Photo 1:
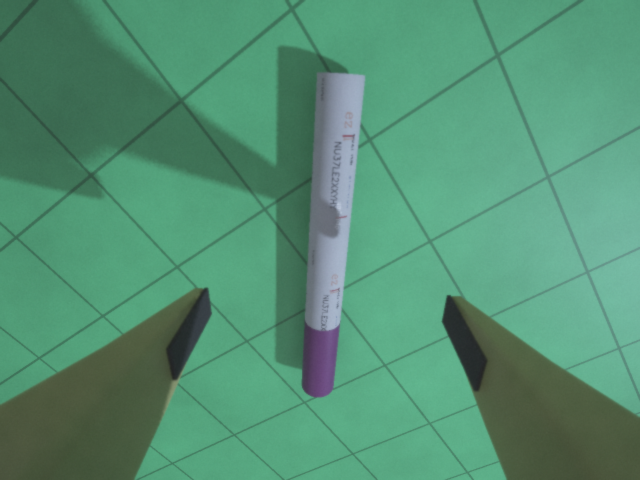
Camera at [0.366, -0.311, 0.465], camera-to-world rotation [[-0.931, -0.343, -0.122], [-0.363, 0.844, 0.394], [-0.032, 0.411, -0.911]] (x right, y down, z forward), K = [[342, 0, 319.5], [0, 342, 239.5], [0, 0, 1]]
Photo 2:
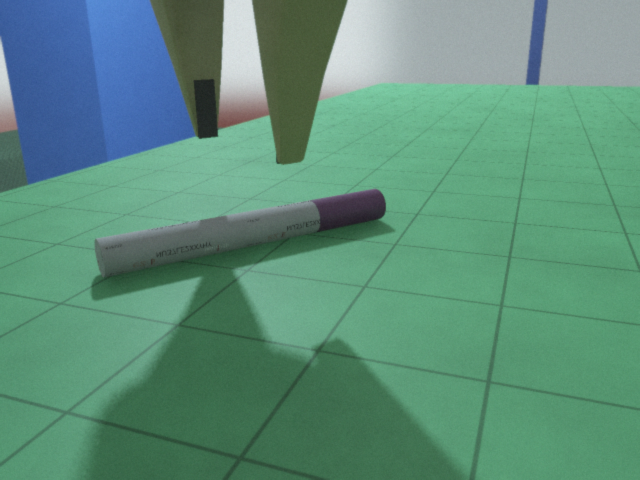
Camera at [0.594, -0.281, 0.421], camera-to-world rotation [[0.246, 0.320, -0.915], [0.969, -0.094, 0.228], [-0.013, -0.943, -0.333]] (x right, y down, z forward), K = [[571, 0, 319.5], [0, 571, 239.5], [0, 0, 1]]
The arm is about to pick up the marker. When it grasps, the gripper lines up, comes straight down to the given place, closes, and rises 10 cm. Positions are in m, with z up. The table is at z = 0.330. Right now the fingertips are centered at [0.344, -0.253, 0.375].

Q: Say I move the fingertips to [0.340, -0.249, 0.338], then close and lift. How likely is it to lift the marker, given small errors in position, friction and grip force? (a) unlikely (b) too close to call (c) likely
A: c

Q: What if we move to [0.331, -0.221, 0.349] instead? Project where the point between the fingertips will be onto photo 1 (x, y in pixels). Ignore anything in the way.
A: [327, 336]

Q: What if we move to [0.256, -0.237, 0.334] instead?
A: [488, 338]

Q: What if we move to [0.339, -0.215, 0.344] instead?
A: [306, 332]

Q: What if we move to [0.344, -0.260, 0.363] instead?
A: [334, 267]
